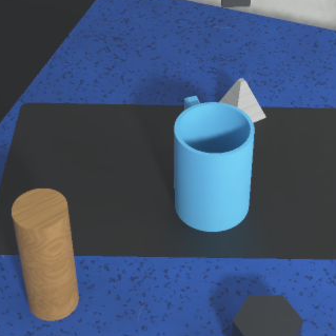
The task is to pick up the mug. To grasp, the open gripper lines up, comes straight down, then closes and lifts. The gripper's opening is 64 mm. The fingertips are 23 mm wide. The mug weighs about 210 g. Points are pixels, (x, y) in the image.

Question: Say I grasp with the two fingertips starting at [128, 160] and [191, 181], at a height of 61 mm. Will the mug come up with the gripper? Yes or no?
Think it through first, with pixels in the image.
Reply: Way in: a finger hits the mug at [198, 153].
Answer: No
